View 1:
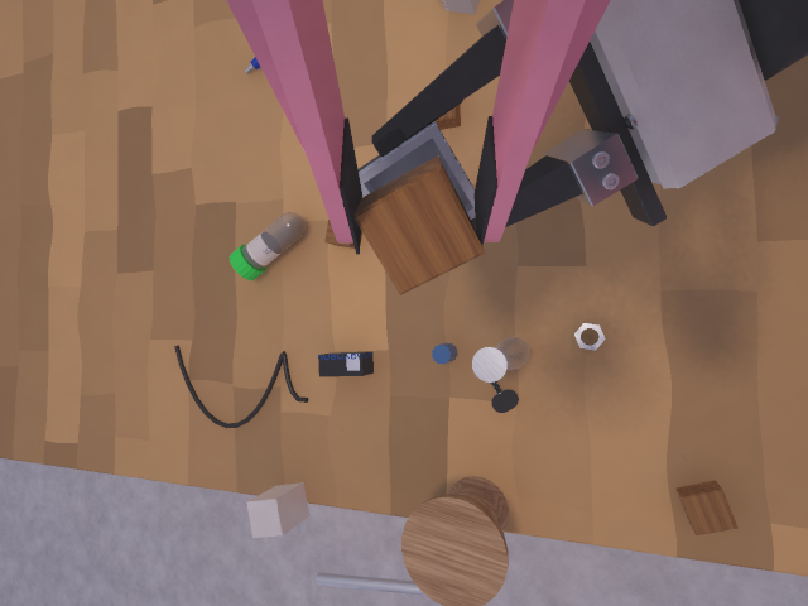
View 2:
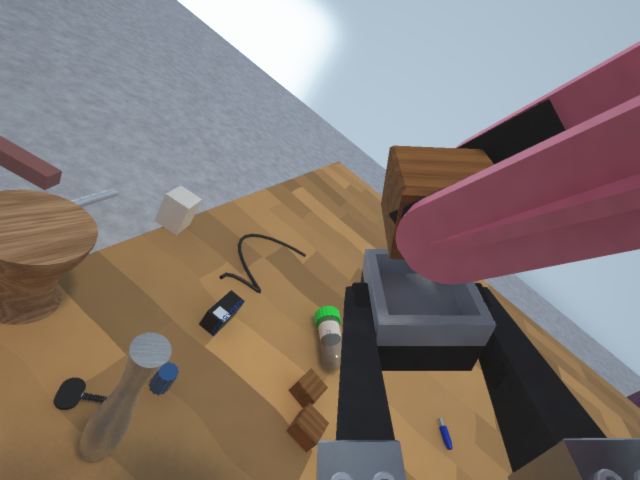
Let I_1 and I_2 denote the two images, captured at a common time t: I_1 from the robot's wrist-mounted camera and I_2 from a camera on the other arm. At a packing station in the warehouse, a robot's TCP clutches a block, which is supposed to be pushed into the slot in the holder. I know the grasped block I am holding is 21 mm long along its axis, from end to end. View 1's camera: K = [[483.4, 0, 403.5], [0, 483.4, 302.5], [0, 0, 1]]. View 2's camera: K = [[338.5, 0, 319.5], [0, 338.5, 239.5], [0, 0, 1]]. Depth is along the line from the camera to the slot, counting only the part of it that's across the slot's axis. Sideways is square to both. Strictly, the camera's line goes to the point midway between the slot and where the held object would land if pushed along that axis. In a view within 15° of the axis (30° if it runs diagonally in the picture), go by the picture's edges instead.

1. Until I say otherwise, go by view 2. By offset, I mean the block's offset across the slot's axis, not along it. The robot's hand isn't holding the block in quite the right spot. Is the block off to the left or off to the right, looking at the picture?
It's off to the left.
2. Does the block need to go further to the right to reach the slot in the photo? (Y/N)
Y
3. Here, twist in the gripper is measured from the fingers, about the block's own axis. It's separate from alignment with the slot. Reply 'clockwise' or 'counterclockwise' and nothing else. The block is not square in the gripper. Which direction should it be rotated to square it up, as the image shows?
clockwise
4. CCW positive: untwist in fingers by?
-28°
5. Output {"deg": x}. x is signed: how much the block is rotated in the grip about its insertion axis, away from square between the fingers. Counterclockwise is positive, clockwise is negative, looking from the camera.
{"deg": 28}
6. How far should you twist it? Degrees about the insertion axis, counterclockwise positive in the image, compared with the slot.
+4
